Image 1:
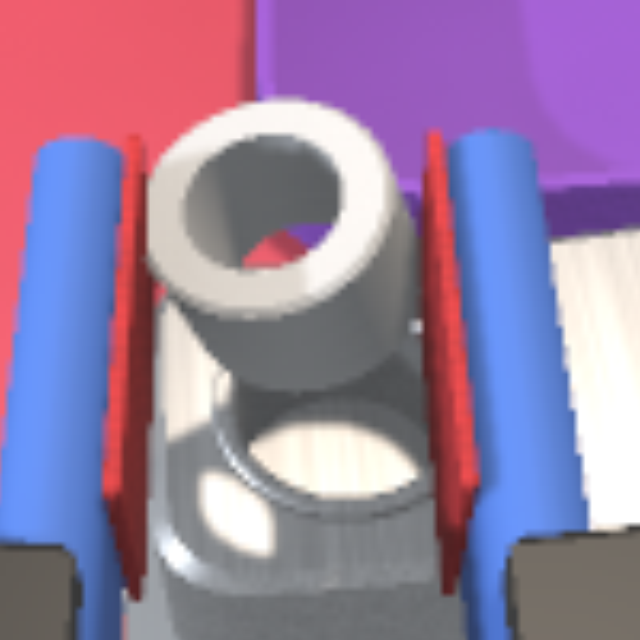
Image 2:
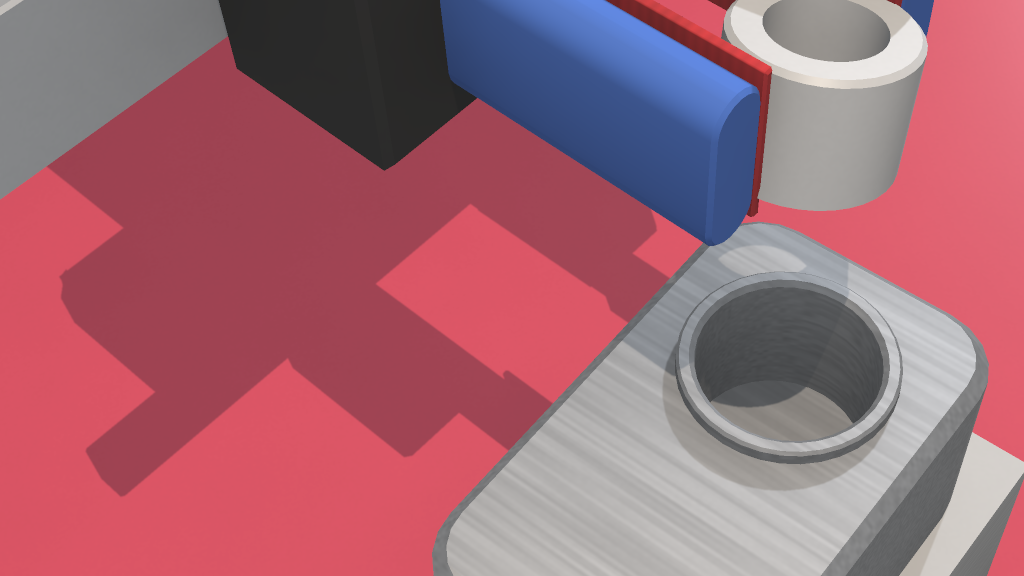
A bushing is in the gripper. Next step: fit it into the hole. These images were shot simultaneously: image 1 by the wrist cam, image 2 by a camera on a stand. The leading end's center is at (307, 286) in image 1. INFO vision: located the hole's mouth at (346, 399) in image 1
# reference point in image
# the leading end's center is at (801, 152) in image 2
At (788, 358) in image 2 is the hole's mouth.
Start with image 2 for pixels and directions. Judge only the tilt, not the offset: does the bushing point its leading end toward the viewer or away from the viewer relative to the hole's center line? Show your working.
Leading end at (801, 152)
10 mm back along its center line: (816, 77)
If it were straight, that would be at (809, 90)
The difference has a component of 15.2 px away from the viewer
At about 6.59 px/mm, that's 15.2 / 6.59 = 2.3 mm
Its back end leans asin(2.3 / 10) = 13° that way, so its leading end points toward the viewer
=> toward
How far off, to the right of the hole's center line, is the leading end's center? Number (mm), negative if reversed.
-1.7
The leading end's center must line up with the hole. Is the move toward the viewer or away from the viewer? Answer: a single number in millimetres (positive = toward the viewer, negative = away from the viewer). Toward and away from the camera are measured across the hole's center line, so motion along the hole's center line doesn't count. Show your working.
Image 2: leading end at (801, 152), hole at (788, 358)
Image 1: leading end at (307, 286), hole at (346, 399)
Let g be the gap along the axis, d the offset away from image 2's camera, and s the offset to the right in image 2
s ≈ -1.7 mm
In image 2 it looks 23.2 mm out along the axis: 0.58 g + 0.82 d + 0.01 s = 23.2
In image 1 it looks 10.5 mm out along the axis: 0.47 g - 0.51 d + 0.72 s = 10.5
Solving: g = 31.5 mm, d = 6.0 mm
=> 6.0
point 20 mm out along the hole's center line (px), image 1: (350, 307)
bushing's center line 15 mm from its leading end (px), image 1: (265, 208)
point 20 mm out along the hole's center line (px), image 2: (802, 259)
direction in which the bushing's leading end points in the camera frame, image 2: [-0.05, 0.76, 0.64]
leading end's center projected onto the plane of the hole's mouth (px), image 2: (780, 318)
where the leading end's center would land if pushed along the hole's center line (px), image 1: (307, 436)
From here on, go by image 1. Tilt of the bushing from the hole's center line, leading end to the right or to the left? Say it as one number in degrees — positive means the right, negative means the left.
13
